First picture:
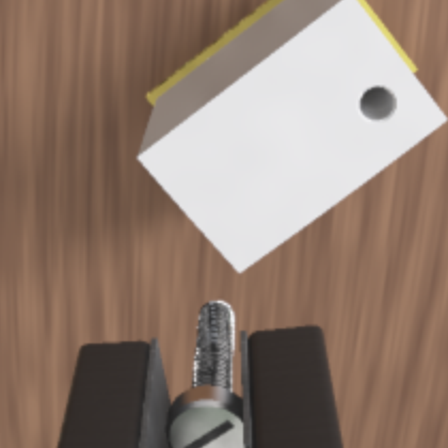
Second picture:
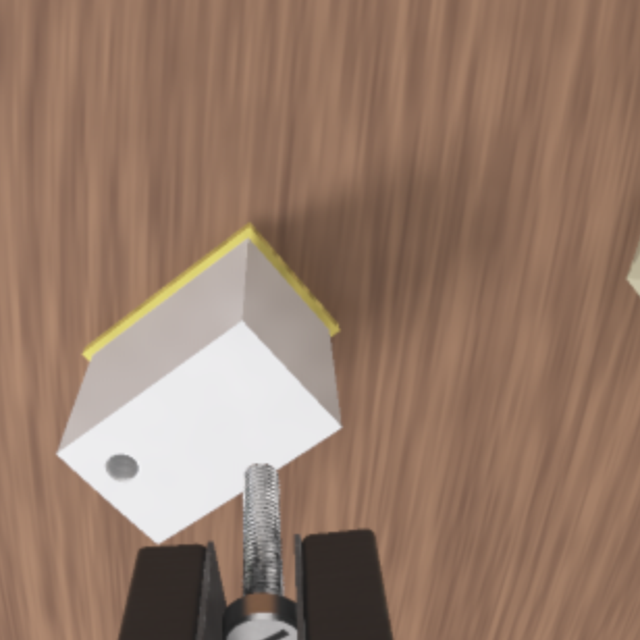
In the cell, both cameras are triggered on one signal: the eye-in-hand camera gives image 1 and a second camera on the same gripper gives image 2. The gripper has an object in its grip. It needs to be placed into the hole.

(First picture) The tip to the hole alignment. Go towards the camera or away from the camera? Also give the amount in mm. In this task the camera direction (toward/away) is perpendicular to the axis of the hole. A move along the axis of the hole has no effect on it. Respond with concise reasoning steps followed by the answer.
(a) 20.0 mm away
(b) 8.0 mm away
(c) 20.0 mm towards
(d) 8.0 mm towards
The first picture: tip at (216, 315), hole at (376, 104)
The second picture: tip at (261, 475), hole at (123, 468)
Let g be the gap along the axis, d the offset away from the first picture's camera, and s the offset to the right in the first picture
s ≈ -35.9 mm
In the first picture it looks 18.2 mm out along the axis: 0.31 g + 0.9 d + 0.31 s = 18.2
In the second picture it looks -4.3 mm out along the axis: 0.62 g - 0.7 d + 0.36 s = -4.3
Solving: g = 36.5 mm, d = 20.0 mm
Final answer: c
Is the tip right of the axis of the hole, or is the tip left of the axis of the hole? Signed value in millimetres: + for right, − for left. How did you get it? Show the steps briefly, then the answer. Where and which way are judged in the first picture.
Tip at (216, 315), hole at (376, 104)
Gap along the axis ≈ 36.8 mm
Pushed straight in, it lands at (220, 228)
Its miss has a component of 178.1 px left
Scale that way ≈ 4.95 px/mm
Offset = 178.1 / 4.95 = 36.0 mm
Final answer: -36.0
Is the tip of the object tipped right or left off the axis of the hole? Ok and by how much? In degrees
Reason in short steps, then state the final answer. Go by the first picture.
Tip at (216, 315)
30 mm back along its center line: (210, 411)
If it were straight, that would be at (213, 418)
The difference has a component of 1.1 px left
At about 7.2 px/mm, that's 1.1 / 7.2 = 0.2 mm
Its tail end leans asin(0.2 / 30) = 0° that way
Final answer: 0°
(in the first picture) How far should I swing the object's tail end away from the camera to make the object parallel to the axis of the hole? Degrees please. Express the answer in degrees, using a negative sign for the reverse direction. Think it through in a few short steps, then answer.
Tip at (216, 315)
30 mm back along its center line: (210, 411)
If it were straight, that would be at (213, 418)
The difference has a component of 7.3 px towards the camera
At about 5.84 px/mm, that's 7.3 / 5.84 = 1.2 mm
Its tail end leans asin(1.2 / 30) = 2° that way, so its tip points away from the camera
Final answer: +2
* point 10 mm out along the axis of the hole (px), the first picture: (384, 118)
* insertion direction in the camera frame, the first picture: [-0.06, -0.16, 0.99]
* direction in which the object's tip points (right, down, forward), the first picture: [-0.05, -0.12, 0.99]
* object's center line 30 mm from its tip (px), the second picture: (263, 608)
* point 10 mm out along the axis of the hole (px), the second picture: (116, 496)
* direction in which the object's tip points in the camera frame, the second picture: [-0.09, -0.38, 0.92]
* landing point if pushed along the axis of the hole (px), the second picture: (262, 366)
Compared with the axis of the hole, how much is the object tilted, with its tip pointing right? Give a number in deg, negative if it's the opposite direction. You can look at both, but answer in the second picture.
-1
